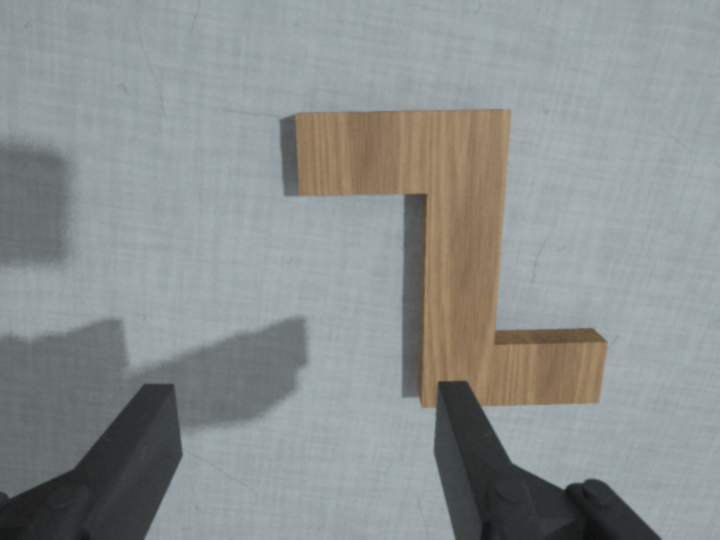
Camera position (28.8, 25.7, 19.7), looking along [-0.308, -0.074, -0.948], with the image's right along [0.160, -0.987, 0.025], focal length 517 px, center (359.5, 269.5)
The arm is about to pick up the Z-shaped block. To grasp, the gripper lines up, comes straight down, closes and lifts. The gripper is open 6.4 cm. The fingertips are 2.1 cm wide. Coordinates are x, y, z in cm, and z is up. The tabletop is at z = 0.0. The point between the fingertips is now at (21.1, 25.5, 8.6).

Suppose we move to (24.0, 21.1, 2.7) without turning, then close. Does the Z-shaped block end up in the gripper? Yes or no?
No
